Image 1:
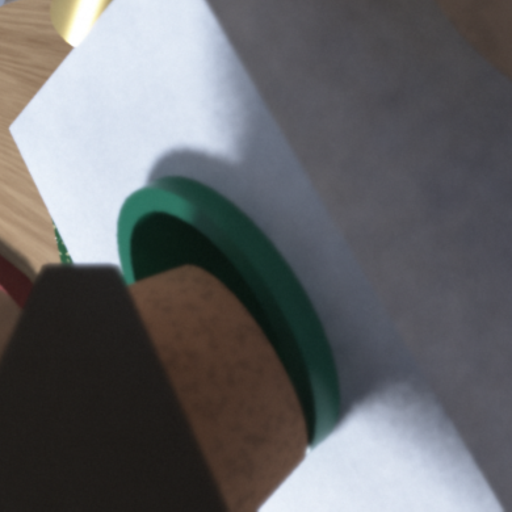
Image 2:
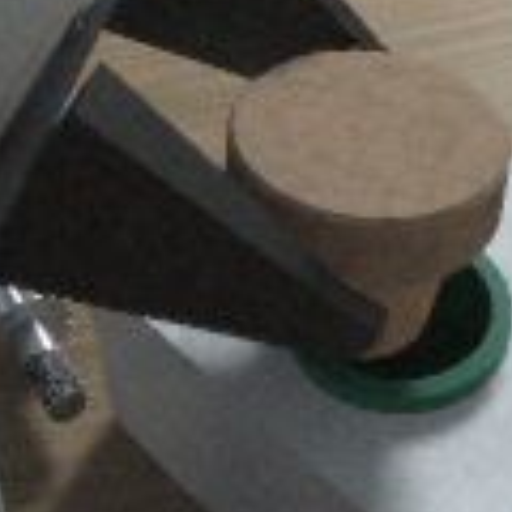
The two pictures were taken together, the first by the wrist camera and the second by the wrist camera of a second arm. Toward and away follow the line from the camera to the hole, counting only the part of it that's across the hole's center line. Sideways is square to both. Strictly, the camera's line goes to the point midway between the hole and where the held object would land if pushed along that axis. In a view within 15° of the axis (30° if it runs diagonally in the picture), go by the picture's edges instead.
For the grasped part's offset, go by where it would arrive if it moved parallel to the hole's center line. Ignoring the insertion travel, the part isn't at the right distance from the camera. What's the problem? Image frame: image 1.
It's too close to the camera.
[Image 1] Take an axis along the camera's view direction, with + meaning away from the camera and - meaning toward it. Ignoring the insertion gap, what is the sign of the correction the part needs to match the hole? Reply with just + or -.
+
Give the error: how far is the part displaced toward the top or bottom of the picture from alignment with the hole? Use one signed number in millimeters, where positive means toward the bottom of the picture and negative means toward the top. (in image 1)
+6.0 mm
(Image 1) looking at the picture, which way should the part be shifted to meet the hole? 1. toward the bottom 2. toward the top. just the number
2
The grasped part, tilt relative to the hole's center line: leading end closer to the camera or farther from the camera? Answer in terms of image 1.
closer
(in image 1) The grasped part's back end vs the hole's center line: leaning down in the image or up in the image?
up
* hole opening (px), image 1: [201, 321]
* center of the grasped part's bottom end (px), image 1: [233, 361]
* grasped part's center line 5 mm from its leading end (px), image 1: [200, 382]
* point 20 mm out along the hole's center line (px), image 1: [77, 403]
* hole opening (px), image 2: [397, 303]
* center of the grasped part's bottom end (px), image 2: [352, 300]
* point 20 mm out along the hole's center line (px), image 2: [397, 217]
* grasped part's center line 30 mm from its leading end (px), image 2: [366, 158]
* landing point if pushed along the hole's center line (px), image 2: [352, 307]
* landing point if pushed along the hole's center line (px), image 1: [242, 355]
